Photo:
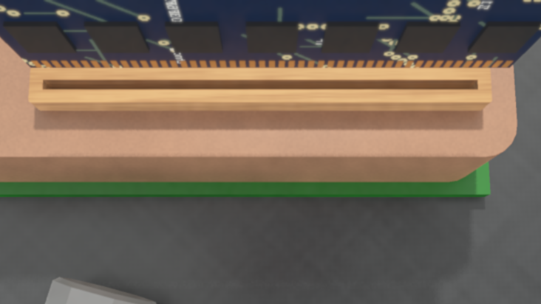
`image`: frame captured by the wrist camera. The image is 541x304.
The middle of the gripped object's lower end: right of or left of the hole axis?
right

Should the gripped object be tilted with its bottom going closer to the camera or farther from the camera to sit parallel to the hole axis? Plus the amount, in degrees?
0°

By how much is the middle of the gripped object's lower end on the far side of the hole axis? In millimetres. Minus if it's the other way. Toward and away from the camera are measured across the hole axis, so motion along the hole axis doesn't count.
-1
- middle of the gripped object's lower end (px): x=270, y=64
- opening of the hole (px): x=260, y=84
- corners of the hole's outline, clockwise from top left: x=51, y=79, x=469, y=79, x=469, y=89, x=50, y=89
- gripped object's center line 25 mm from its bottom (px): x=270, y=5
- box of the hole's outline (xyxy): [50, 79, 469, 89]
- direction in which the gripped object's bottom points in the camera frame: [0.00, 0.15, 0.99]
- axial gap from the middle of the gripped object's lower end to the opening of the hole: 13 mm
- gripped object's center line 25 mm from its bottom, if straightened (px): x=270, y=5
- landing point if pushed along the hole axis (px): x=270, y=87
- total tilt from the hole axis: 0°
